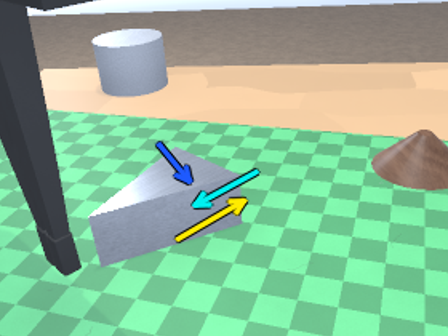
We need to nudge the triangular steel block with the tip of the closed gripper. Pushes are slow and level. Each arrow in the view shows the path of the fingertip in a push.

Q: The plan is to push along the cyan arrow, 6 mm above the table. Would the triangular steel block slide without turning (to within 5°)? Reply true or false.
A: true
